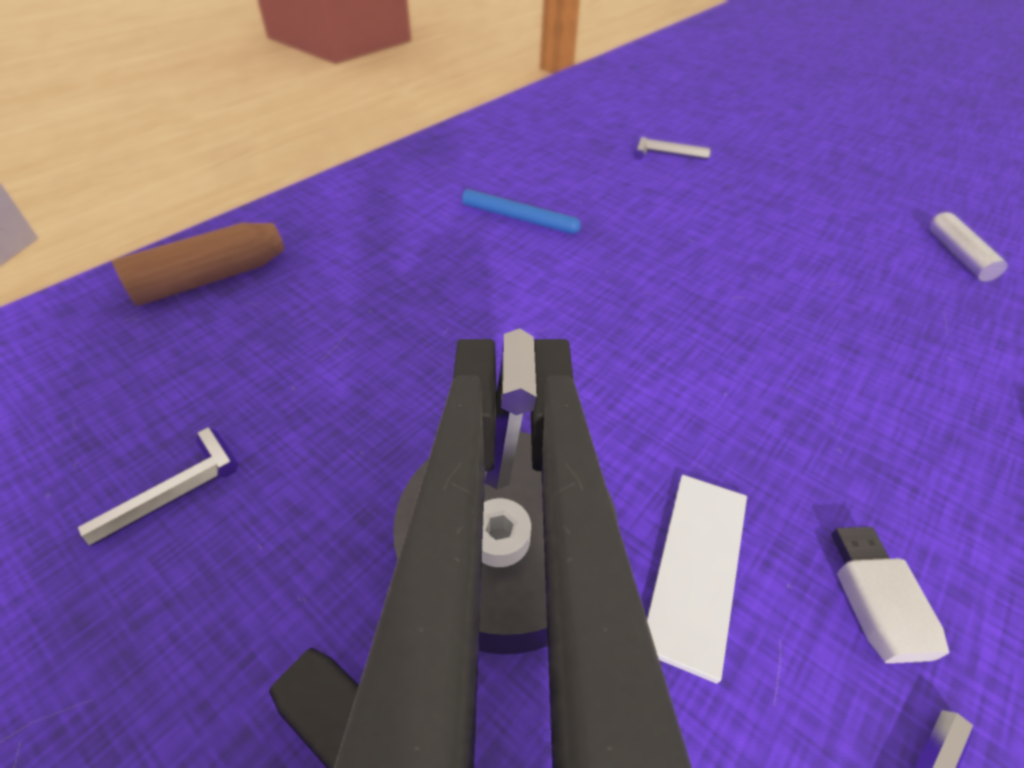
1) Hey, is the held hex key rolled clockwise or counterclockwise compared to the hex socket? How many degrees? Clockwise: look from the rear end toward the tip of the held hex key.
counterclockwise, 15°

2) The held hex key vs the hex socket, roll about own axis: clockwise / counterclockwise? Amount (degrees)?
counterclockwise, 15°

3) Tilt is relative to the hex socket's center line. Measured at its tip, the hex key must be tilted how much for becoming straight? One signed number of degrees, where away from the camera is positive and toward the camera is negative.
+5°

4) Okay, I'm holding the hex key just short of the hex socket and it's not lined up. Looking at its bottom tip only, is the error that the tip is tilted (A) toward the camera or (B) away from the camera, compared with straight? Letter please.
A

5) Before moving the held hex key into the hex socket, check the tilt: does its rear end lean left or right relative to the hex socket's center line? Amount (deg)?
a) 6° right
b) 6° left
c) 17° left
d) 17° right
a

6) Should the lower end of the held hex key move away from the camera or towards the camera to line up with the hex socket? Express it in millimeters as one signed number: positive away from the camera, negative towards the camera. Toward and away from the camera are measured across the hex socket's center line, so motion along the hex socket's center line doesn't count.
-5

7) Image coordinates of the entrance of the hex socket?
[499, 525]

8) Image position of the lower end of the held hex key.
[497, 479]

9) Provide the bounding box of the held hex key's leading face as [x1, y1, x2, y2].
[486, 470, 507, 488]

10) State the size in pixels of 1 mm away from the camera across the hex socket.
3.2

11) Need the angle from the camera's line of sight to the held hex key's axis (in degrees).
39°

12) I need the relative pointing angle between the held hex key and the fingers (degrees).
92°

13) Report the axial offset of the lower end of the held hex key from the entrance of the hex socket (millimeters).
16 mm

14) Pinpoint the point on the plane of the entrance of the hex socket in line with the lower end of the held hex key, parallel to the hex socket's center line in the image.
[496, 510]
